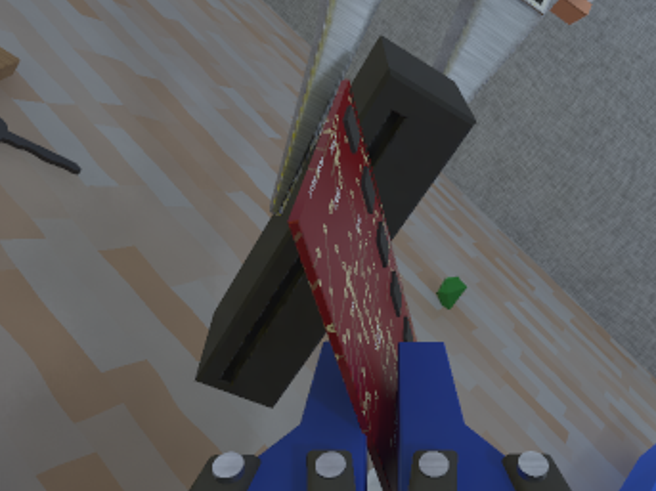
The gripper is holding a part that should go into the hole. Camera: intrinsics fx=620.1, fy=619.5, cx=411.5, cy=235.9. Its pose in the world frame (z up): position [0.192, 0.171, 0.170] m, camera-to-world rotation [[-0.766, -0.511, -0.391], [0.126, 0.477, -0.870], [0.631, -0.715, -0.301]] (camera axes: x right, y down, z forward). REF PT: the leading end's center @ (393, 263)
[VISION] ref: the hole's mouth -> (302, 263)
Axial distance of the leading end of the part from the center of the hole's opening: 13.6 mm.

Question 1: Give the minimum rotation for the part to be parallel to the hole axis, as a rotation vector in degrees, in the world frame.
[5, 0, 5]
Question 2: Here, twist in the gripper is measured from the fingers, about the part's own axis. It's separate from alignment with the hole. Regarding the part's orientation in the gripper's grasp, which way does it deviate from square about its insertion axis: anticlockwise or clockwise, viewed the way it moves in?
Anticlockwise
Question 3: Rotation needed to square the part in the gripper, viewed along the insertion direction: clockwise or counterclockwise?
Clockwise
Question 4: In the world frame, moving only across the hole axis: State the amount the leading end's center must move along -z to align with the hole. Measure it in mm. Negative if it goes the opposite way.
21
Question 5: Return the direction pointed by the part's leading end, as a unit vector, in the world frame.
[-0.09, -0.99, 0.12]
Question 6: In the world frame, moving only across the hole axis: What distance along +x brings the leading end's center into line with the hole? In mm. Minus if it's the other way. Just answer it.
14
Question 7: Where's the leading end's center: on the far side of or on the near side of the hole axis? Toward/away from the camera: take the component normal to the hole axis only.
near side
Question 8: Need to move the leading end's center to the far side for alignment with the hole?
yes
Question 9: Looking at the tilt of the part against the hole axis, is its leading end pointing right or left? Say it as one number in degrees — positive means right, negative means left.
7
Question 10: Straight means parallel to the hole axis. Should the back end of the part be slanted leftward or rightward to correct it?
It should be slanted rightward.
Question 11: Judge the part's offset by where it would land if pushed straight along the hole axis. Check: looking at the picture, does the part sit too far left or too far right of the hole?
Too far right
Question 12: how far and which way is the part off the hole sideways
24 mm right
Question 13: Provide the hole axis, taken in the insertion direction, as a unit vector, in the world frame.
[0.00, -1.00, 0.04]
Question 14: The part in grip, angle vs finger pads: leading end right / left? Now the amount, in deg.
3 degrees right
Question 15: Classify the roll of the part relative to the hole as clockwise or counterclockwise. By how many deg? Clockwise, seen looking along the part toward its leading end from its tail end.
45 degrees counterclockwise
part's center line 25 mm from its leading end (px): (389, 325)
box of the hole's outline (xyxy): [220, 113, 403, 382]
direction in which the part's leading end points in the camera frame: [0.02, -0.51, 0.86]
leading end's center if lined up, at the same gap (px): (300, 291)
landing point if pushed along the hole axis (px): (390, 237)
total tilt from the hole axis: 7 degrees
